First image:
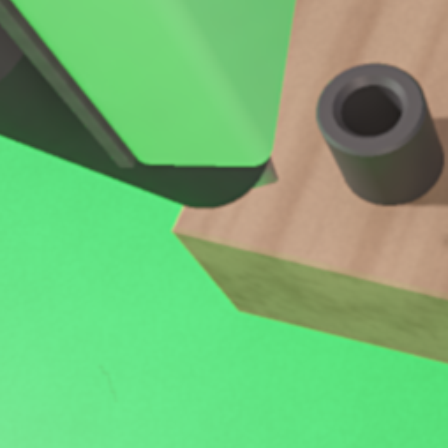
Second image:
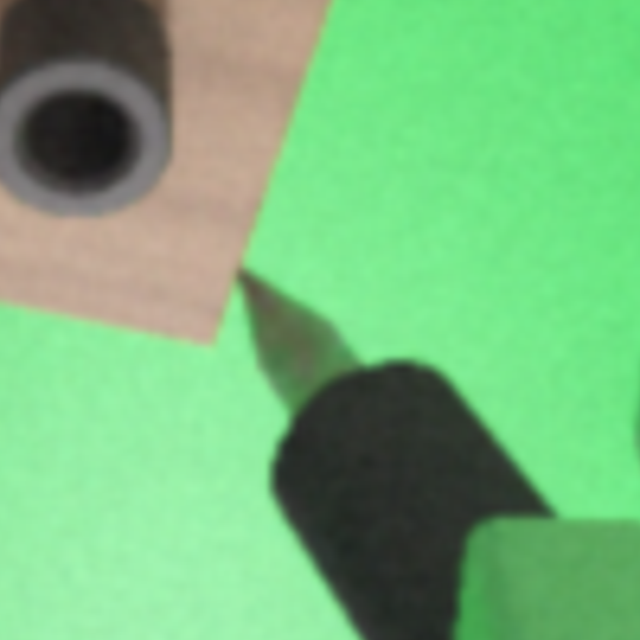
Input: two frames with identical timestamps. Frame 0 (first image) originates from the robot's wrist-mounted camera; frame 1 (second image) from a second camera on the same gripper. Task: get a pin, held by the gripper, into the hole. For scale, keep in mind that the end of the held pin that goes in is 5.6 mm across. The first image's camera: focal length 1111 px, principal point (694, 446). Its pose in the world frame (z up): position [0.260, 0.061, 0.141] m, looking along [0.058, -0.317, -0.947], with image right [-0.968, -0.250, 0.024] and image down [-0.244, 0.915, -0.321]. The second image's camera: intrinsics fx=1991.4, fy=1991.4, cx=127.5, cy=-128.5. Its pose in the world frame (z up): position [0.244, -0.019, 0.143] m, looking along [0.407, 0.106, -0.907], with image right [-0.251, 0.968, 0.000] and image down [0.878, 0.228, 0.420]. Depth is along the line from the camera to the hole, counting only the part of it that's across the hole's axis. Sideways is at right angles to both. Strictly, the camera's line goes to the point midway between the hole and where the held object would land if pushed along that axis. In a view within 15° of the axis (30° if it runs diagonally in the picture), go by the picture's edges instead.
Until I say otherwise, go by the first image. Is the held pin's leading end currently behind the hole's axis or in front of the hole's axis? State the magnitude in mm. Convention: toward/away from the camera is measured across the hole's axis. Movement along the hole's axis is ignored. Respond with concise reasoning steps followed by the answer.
The first image: leading end at (274, 178), hole at (370, 106)
The second image: leading end at (242, 271), hole at (77, 141)
Let g be the gap along the axis, d the offset away from the first image's camera, and s the offset to the right in the first image
s ≈ -12.9 mm
In the first image it looks -3.8 mm out along the axis: 0.62 g + 0.79 d + 0.06 s = -3.8
In the second image it looks 11.1 mm across the axis (right is positive): -0.86 d - 0.51 s = 11.1
Solving: g = 1.8 mm, d = -5.3 mm
Answer: In front, 5.3 mm
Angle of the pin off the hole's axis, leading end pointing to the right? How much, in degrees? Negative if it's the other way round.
11
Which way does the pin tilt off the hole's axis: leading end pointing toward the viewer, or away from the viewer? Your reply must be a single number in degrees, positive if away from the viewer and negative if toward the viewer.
18
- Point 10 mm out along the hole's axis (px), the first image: (346, 48)
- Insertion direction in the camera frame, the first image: [-0.02, 0.32, 0.95]
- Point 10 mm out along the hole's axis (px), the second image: (73, 232)
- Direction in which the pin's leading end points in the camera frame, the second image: [-0.36, -0.41, 0.84]
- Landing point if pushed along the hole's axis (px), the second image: (240, 254)
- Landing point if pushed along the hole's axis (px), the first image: (280, 188)
